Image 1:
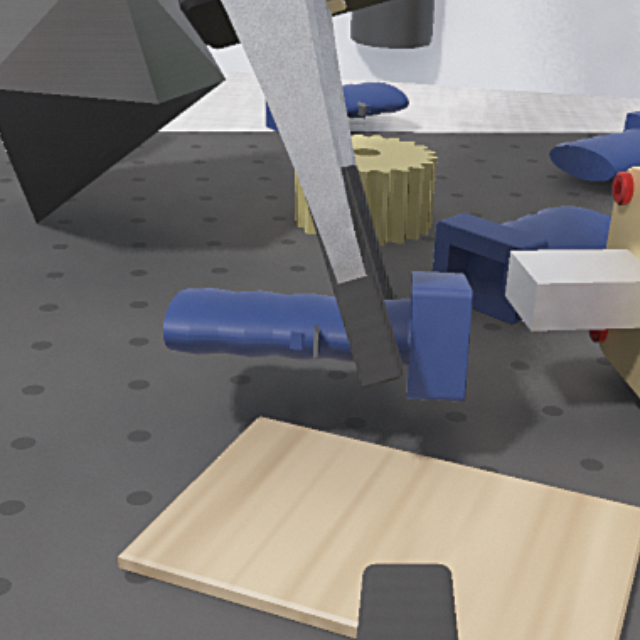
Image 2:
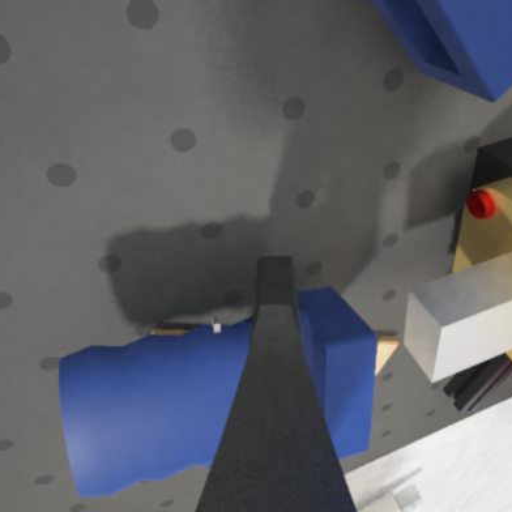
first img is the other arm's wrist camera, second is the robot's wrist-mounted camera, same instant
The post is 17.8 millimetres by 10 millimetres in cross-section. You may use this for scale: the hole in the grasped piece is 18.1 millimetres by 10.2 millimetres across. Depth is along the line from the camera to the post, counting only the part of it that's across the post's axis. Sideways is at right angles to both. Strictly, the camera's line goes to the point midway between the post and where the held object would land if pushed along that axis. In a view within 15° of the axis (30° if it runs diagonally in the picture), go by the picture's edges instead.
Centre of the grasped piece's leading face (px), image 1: (464, 334)
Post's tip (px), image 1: (520, 289)
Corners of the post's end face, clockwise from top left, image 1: (510, 250), (537, 283), (531, 331), (505, 295)
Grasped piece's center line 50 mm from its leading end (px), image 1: (208, 320)
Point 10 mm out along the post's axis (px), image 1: (473, 290)
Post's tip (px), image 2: (420, 336)
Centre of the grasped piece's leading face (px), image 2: (348, 363)
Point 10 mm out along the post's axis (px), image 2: (376, 353)
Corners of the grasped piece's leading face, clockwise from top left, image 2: (329, 283), (379, 335), (369, 453), (325, 383)
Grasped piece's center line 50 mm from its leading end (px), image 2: (104, 422)
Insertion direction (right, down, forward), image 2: [0.94, -0.28, 0.18]
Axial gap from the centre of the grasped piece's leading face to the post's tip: 13.6 mm
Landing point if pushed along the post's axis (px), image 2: (402, 342)
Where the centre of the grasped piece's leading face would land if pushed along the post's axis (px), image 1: (530, 332)
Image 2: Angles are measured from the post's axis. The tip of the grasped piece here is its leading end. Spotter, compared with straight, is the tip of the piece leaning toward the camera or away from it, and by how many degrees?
Away from the camera, 10°
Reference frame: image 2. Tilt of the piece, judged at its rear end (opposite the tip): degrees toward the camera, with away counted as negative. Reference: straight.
10°
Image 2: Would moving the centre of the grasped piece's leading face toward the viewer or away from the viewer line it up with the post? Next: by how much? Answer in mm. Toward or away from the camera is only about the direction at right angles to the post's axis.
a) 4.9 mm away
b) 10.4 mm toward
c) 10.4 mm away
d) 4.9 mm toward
b
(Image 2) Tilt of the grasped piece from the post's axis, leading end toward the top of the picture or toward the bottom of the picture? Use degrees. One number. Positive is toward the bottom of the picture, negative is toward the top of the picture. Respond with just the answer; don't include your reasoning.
7
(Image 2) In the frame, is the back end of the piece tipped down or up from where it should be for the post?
up
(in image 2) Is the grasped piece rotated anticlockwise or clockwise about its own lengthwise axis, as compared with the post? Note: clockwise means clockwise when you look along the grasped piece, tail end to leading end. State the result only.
Anticlockwise
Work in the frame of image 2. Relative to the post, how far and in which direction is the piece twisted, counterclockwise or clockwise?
It's twisted 15° counterclockwise.
